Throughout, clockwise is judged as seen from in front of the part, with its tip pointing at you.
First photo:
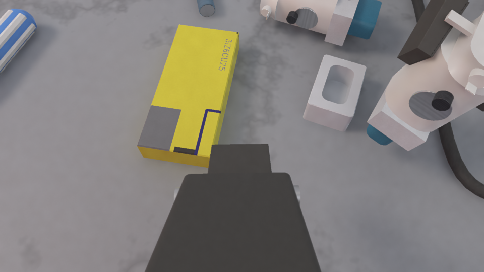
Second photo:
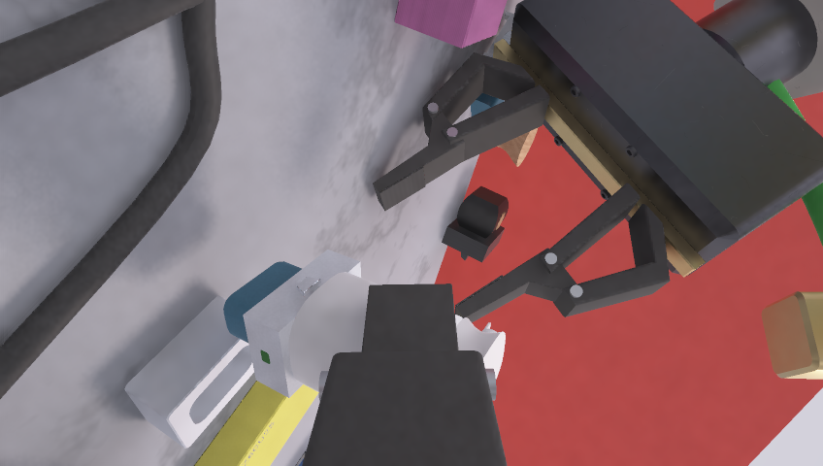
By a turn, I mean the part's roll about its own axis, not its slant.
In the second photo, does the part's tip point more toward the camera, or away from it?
Away

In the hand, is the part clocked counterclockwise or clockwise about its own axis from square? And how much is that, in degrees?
Counterclockwise, 3°
